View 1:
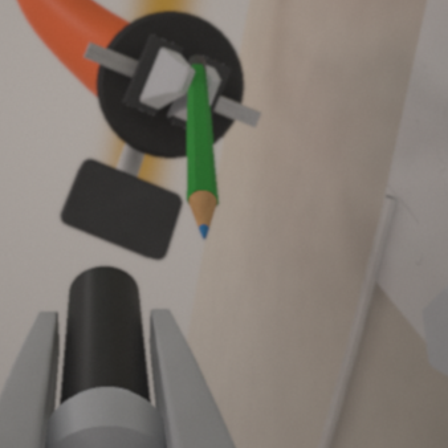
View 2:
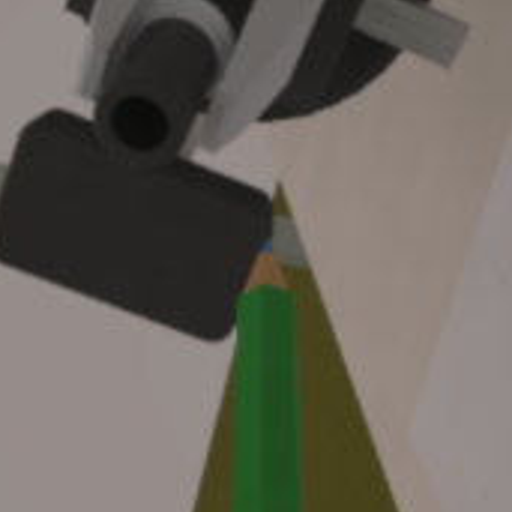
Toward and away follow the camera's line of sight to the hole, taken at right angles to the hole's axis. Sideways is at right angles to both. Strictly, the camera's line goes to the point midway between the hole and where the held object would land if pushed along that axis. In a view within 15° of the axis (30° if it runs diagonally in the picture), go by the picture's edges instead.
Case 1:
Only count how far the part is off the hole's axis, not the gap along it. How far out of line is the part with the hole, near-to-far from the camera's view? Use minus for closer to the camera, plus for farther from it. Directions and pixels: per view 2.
+1.6 mm
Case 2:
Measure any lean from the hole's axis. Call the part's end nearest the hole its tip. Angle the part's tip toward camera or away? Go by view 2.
away
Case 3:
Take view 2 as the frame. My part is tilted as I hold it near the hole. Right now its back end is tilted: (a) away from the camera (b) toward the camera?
a
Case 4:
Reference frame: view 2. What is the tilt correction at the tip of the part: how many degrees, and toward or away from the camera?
3° away from the camera
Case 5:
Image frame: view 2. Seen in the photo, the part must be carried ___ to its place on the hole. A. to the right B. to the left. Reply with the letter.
B
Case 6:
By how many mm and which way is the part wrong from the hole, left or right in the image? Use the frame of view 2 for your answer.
21.1 mm right
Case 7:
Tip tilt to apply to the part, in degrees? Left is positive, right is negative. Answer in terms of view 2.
-10°
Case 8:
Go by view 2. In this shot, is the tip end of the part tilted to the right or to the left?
It's tilted to the left.
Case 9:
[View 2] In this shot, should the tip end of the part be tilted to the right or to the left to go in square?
It should be tilted to the right.
